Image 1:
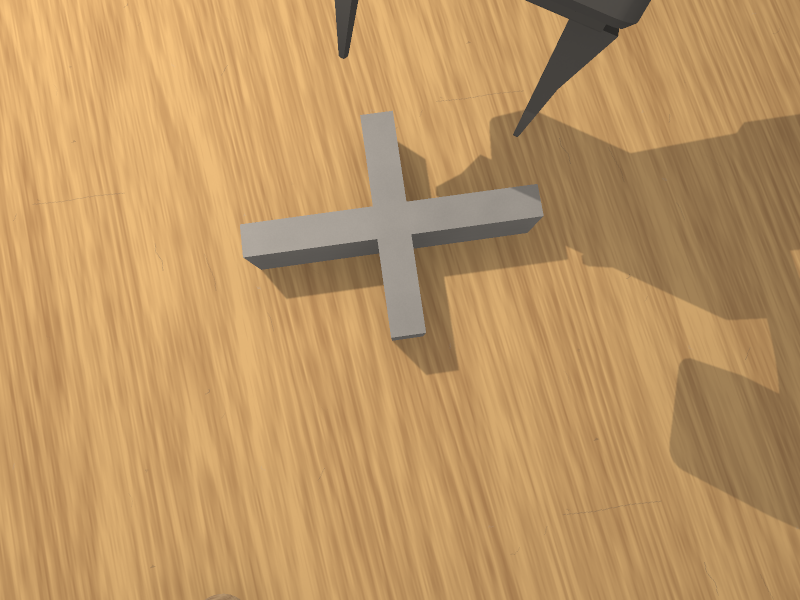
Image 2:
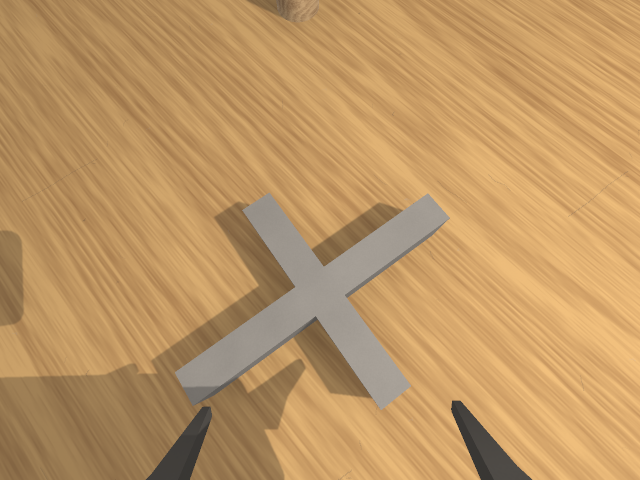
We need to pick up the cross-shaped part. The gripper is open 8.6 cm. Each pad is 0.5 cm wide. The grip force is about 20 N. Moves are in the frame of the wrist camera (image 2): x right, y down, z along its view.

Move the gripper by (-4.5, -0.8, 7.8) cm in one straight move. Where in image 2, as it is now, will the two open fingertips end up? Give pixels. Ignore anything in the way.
(178, 330) and (323, 326)

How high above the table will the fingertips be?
0.8 cm

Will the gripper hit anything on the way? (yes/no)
yes

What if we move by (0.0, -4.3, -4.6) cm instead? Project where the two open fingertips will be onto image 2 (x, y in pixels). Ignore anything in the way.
(142, 325) and (536, 314)

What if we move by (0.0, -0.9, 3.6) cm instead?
(236, 352) and (420, 347)
